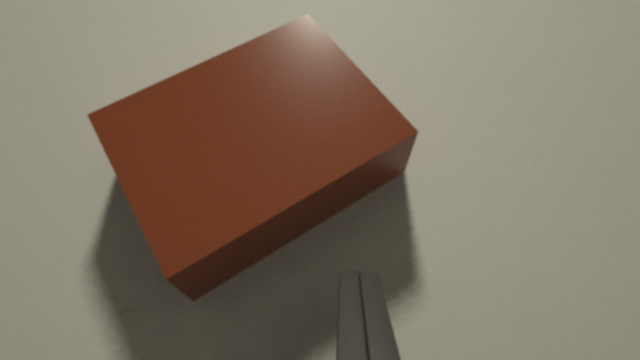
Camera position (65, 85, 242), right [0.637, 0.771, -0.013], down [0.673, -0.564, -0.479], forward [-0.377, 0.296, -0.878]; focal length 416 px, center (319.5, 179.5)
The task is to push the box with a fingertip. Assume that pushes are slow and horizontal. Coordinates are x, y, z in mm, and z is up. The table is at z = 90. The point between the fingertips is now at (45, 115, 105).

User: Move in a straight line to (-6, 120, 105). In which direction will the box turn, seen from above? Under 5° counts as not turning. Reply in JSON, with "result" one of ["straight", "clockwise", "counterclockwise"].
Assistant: {"result": "straight"}
